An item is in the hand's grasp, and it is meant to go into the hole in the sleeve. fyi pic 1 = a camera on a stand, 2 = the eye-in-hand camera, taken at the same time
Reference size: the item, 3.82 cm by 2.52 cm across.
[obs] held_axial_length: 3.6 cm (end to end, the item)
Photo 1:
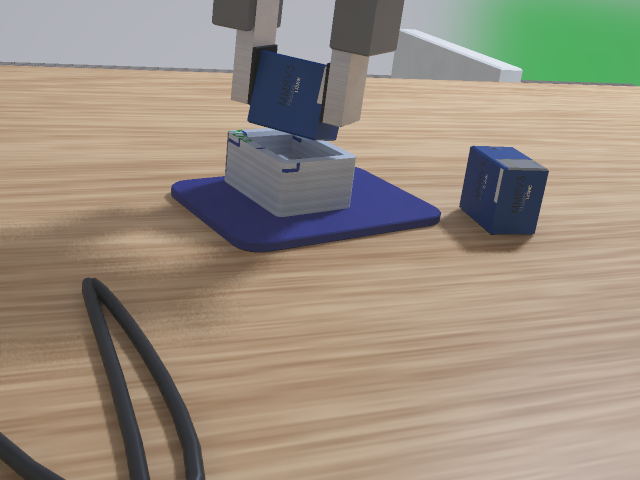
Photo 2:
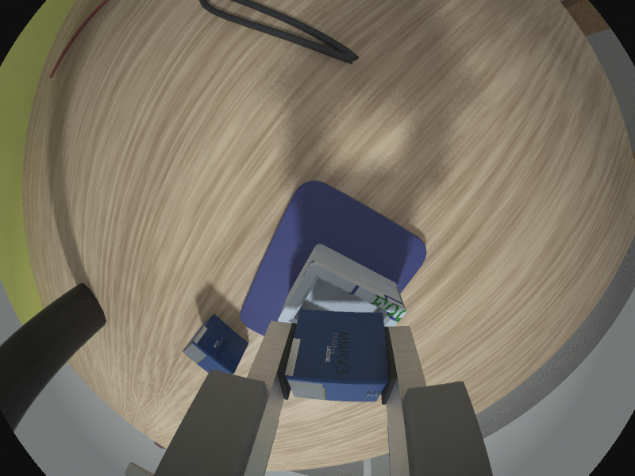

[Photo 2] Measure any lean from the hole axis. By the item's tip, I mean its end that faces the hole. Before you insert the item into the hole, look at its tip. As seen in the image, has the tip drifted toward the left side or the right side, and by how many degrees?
The right side, 2 degrees
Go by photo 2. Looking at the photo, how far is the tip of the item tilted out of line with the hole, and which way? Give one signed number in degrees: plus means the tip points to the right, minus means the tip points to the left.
2°
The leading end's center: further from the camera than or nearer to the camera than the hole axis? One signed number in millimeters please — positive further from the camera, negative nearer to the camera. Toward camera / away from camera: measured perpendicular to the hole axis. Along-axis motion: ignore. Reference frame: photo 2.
-0.4
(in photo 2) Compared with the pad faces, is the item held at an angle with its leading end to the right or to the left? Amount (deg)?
Right, 1°
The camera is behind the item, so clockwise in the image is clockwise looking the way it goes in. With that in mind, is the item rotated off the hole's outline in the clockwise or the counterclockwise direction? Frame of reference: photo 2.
It's rotated off in the counterclockwise direction.
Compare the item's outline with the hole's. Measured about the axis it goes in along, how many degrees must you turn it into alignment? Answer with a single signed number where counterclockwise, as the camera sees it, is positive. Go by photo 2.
-29 degrees
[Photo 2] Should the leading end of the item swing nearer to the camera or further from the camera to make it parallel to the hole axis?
Further
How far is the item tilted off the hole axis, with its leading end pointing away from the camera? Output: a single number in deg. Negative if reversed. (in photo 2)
-12
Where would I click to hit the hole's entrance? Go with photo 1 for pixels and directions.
(290, 143)
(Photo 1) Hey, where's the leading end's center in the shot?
(291, 132)
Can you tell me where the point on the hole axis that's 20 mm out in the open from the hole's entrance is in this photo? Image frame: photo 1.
(294, 104)
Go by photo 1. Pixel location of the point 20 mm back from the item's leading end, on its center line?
(300, 92)
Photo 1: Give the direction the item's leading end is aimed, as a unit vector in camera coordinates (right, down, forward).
[-0.22, 0.95, 0.20]
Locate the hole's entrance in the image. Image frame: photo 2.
(341, 318)
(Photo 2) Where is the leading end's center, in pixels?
(340, 326)
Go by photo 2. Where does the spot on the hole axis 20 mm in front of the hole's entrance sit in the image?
(340, 346)
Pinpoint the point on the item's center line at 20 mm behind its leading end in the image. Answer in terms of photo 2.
(338, 361)
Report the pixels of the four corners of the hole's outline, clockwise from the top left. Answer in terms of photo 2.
(318, 280), (390, 314), (359, 348), (292, 320)
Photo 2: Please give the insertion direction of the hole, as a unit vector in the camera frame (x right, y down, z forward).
[0.11, -0.33, 0.94]
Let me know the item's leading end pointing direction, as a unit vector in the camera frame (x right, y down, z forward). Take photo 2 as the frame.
[0.12, -0.52, 0.84]
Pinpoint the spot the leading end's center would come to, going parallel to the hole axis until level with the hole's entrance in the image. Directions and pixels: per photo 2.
(340, 318)
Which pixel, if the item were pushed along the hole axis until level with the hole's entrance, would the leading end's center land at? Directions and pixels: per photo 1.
(290, 143)
